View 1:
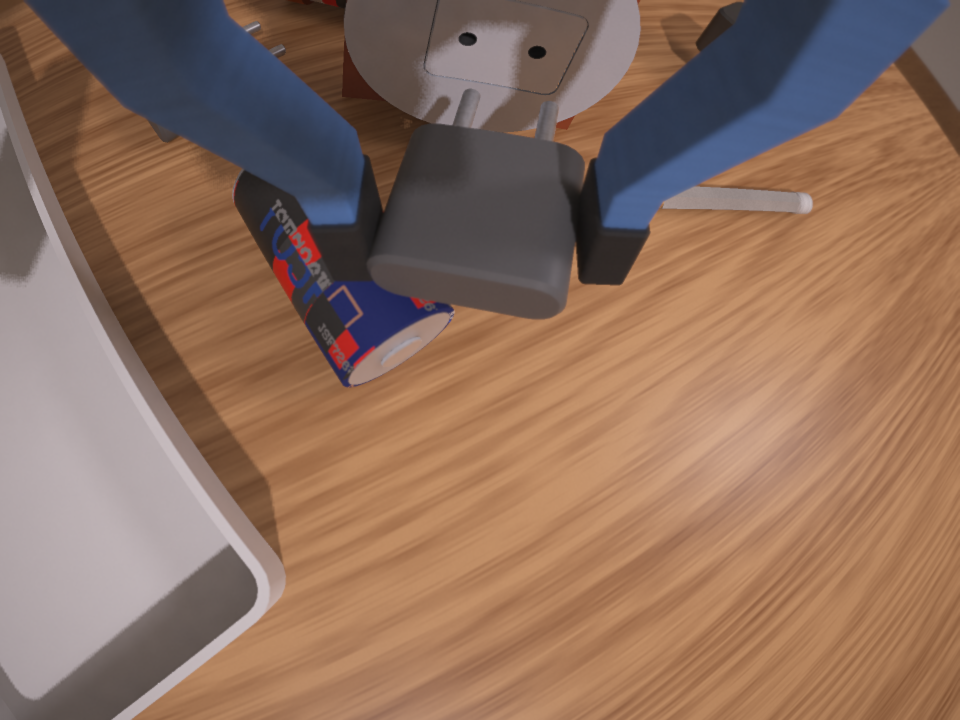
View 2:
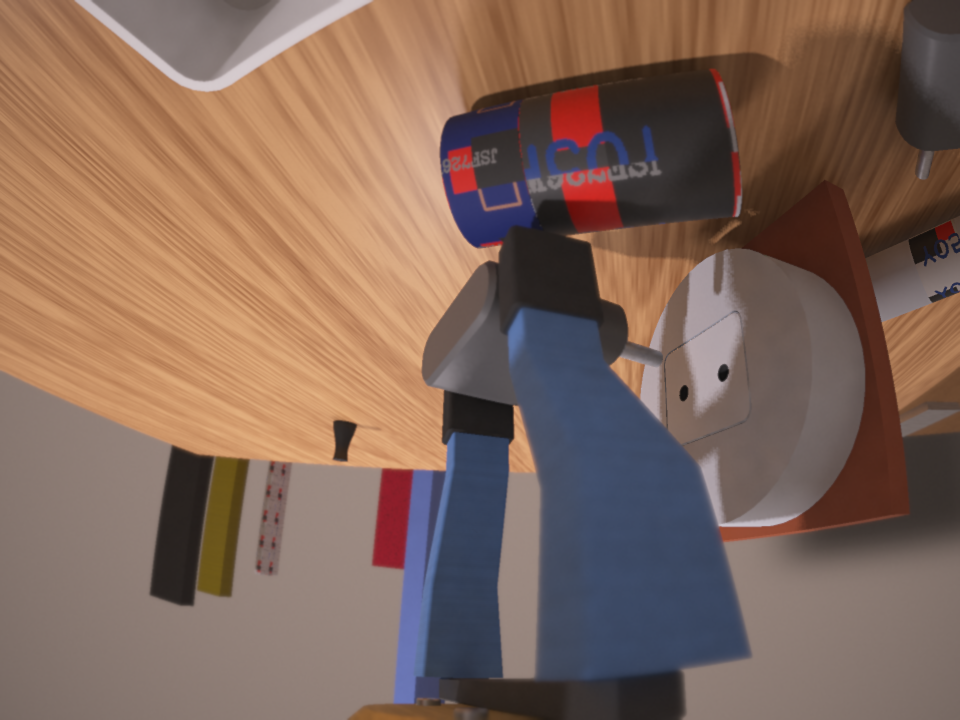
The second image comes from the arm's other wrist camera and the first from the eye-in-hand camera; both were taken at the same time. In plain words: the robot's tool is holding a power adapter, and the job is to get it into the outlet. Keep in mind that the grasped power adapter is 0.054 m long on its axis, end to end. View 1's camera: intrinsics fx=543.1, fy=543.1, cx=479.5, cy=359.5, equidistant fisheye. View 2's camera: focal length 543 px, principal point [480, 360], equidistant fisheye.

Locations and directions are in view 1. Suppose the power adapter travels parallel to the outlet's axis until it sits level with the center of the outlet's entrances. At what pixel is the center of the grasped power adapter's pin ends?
[509, 43]

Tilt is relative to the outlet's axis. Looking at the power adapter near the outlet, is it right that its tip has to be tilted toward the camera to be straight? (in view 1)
Yes

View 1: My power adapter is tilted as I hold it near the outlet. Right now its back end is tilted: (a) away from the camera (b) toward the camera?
b

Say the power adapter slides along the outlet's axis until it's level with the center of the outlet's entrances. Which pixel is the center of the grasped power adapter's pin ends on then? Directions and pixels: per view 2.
[699, 388]

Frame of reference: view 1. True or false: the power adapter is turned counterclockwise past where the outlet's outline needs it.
True

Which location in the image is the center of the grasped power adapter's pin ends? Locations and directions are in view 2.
[635, 377]

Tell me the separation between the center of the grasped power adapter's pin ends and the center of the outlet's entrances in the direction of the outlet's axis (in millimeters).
22 mm

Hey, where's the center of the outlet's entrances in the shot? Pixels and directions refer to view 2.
[702, 383]

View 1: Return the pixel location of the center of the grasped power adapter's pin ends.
[511, 99]

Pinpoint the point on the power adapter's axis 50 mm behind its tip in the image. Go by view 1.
[467, 275]

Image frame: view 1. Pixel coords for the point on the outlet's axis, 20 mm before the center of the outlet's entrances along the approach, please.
[503, 95]

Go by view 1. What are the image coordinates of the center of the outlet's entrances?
[502, 45]

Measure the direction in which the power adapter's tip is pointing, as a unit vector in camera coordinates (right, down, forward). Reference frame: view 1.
[0.20, -0.92, 0.33]

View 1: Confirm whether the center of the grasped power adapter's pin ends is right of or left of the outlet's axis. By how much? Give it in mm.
Right, 2 mm

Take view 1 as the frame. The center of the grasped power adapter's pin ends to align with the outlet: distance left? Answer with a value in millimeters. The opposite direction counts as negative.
2

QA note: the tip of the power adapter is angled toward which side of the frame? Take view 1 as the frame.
Right

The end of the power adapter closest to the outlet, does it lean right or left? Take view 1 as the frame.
It leans right.

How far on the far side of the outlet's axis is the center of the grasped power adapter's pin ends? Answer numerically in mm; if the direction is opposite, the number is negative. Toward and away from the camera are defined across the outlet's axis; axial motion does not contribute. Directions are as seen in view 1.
-1

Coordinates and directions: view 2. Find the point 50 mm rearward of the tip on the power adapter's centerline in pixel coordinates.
[465, 330]

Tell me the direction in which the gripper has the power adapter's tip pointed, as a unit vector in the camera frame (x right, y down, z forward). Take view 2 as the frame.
[0.90, 0.23, 0.38]

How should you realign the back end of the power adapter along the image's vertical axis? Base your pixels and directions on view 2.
Tilt it down

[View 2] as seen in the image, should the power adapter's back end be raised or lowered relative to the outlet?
it should be lowered.
